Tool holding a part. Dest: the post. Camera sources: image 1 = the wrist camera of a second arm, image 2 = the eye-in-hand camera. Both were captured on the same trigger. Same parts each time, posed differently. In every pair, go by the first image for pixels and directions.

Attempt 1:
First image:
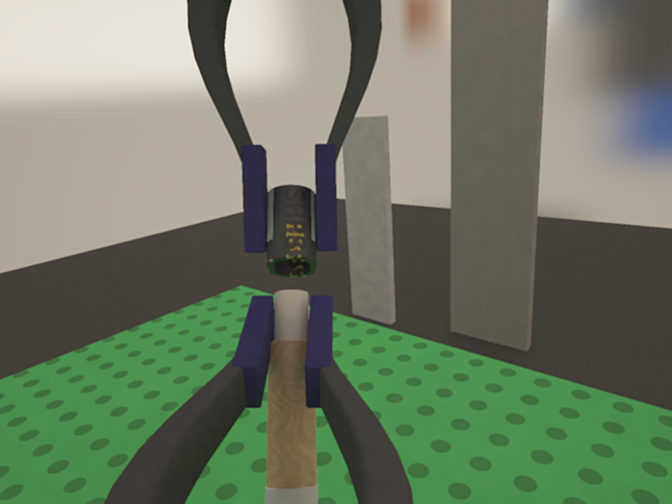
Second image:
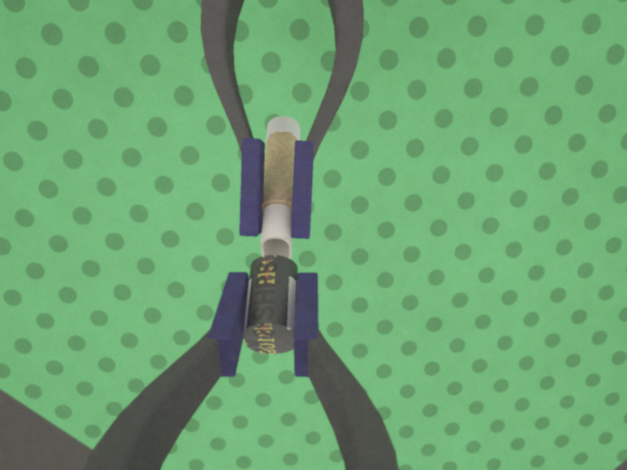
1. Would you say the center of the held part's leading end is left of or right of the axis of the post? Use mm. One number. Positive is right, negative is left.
0

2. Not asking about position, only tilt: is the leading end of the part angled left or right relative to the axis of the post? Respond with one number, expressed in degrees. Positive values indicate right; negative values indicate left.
0.0

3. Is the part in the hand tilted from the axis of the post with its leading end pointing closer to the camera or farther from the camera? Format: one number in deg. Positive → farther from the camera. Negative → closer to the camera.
0.0

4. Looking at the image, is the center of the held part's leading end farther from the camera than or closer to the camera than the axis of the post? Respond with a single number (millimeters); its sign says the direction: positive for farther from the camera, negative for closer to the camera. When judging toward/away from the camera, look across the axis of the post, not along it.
0
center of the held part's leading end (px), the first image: (292, 268)
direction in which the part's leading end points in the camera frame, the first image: [0.03, 0.94, -0.34]

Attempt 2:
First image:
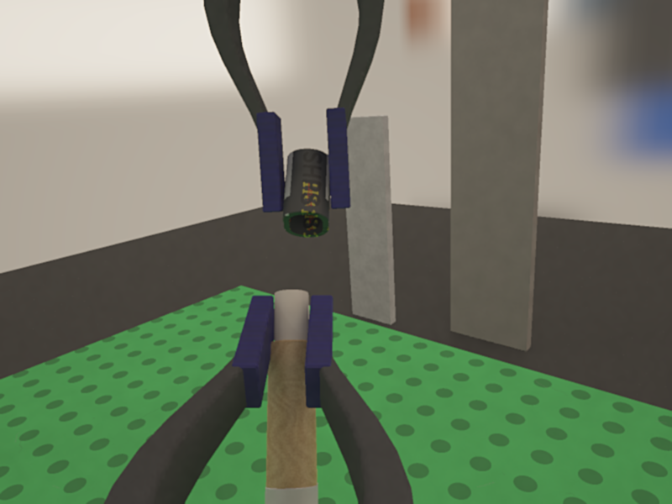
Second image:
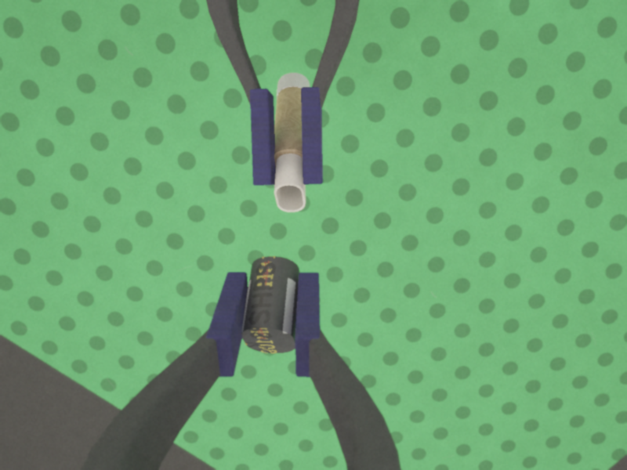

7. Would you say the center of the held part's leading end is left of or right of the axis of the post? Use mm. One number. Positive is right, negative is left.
5

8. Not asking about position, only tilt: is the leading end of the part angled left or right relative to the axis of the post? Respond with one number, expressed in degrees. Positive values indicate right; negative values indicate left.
-3.4

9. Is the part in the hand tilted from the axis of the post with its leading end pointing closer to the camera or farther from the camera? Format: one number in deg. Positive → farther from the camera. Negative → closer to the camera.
-2.3

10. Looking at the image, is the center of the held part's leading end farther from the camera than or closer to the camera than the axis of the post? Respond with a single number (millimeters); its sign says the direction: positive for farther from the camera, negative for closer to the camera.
7
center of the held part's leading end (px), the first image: (306, 225)
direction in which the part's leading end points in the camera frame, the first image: [-0.03, 0.92, -0.38]

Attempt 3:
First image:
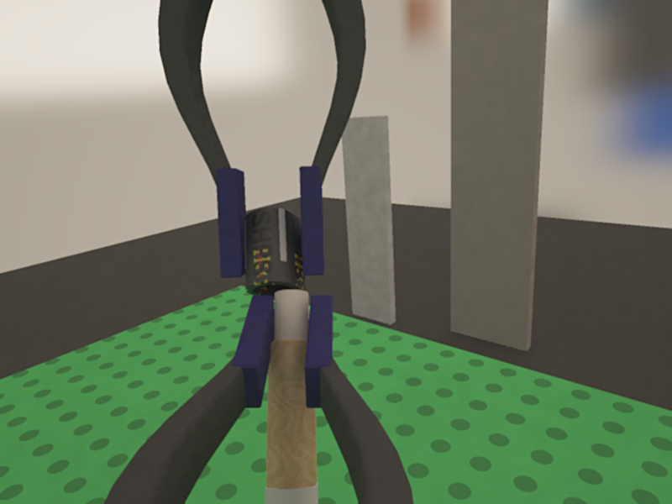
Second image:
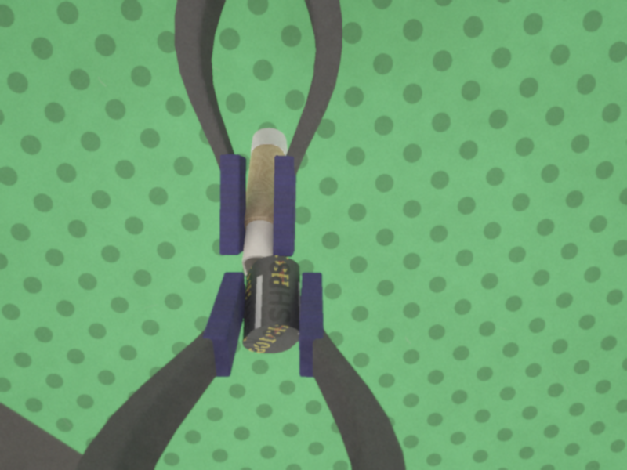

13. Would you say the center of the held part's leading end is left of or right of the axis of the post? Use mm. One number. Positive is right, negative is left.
-5

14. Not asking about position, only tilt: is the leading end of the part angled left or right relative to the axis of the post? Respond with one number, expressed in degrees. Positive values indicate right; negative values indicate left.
2.4

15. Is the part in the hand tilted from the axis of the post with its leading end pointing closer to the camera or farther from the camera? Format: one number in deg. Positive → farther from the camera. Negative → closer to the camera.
-1.5
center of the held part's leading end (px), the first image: (276, 292)
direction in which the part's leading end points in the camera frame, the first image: [0.08, 0.93, -0.36]

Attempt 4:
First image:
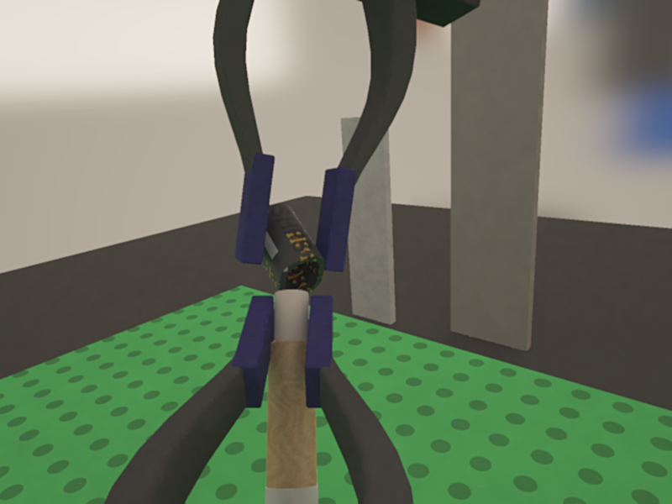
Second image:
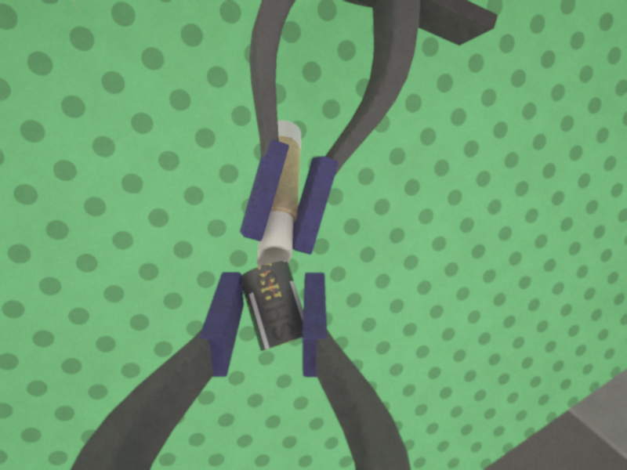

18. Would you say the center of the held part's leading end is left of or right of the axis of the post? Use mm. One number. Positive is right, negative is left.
4

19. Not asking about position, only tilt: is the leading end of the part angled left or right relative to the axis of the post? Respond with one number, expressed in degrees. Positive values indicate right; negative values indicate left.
25.1

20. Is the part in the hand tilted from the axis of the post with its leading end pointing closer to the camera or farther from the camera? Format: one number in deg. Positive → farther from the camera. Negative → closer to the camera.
-18.9
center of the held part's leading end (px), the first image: (302, 278)
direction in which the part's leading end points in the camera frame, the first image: [0.47, 0.70, -0.53]
